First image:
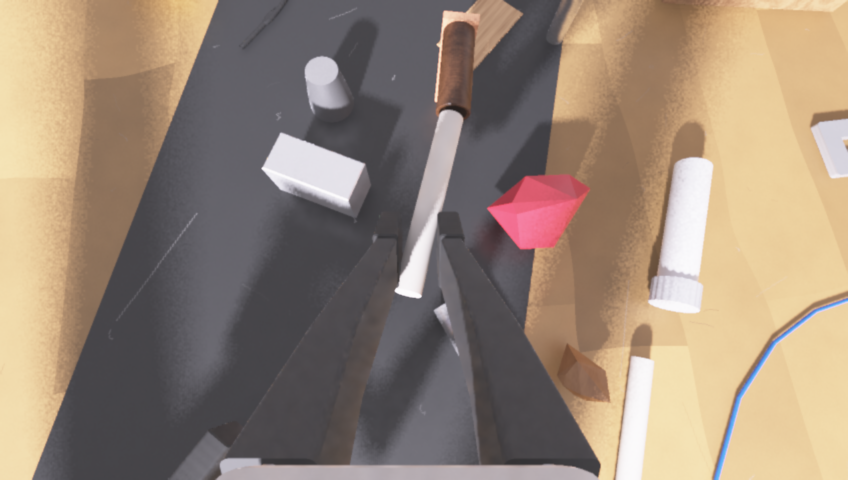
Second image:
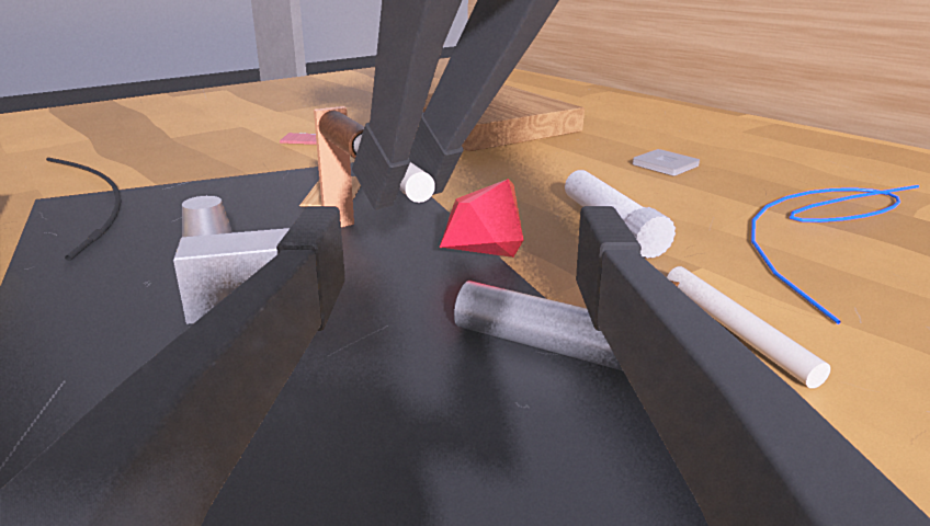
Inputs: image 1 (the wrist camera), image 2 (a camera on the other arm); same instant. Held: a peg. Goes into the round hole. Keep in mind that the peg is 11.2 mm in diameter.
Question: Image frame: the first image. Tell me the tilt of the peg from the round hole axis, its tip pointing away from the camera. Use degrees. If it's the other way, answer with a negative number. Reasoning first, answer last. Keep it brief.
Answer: Tip at (451, 118)
50 mm back along its center line: (426, 215)
If it were straight, that would be at (443, 221)
The difference has a component of 3.1 px closer to the camera
At about 0.68 px/mm, that's 3.1 / 0.68 = 4.6 mm
Its back end leans asin(4.6 / 50) = 5° that way, so its tip points farther from the camera
=> 5
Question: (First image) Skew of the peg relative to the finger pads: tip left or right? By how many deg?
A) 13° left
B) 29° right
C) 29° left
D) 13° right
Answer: D
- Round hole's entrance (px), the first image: (453, 113)
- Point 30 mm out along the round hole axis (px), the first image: (448, 173)
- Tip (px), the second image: (365, 145)
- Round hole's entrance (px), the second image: (364, 145)
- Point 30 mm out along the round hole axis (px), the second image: (390, 162)
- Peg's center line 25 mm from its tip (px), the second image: (378, 155)
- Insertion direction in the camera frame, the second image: [-0.51, -0.38, 0.77]
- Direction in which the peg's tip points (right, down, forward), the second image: [-0.38, -0.33, 0.87]
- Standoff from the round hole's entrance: 3.0 mm
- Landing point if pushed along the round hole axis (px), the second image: (362, 143)
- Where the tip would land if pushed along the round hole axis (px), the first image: (451, 112)
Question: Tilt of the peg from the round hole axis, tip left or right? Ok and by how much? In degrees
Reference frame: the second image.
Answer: 8° right
